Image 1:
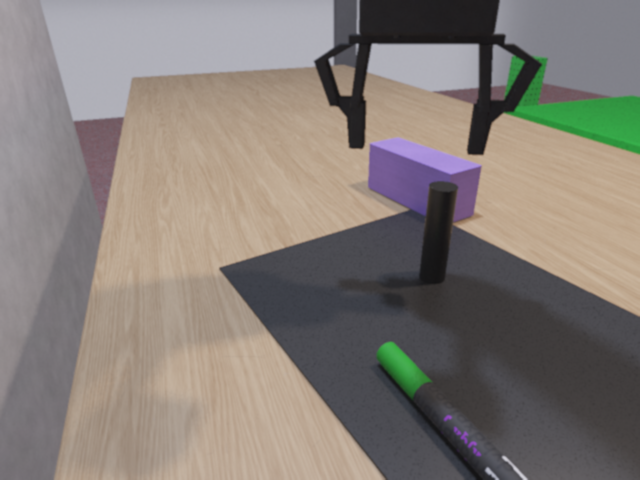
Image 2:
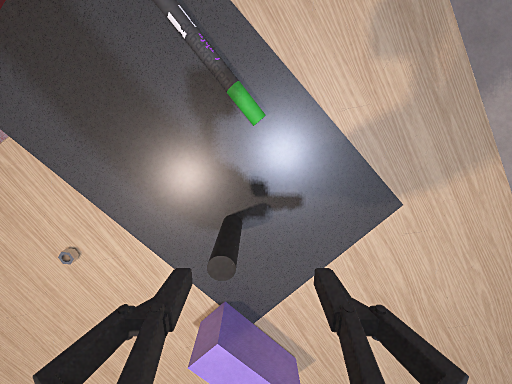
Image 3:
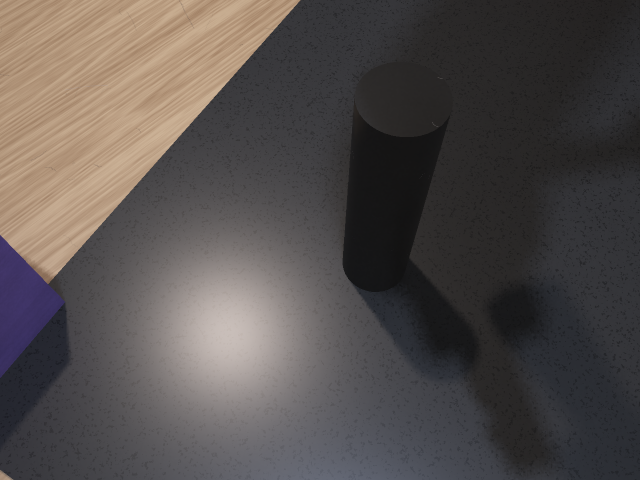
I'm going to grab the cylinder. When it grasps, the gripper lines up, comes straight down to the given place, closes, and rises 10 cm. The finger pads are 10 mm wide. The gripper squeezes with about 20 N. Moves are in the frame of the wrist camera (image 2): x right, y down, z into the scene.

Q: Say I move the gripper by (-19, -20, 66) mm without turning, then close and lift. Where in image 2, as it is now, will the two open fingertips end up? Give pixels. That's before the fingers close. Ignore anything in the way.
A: (192, 227) and (274, 227)

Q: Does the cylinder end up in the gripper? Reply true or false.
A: false
